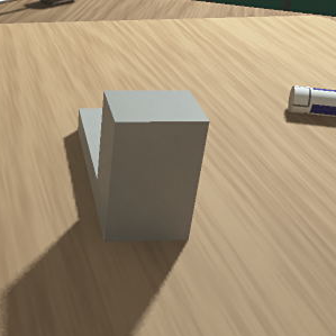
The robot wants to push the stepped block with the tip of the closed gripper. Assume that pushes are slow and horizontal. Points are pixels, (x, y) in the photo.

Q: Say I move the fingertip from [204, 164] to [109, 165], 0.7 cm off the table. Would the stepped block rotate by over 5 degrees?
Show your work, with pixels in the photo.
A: In the photo, it goes mostly left.
The center of mass is at [136, 159]. Projected to the push's height, it's at [133, 185].
The push's line passes above the center of mass.
Pushing left, above the center of mass, turns it counterclockwise.
Answer: Yes
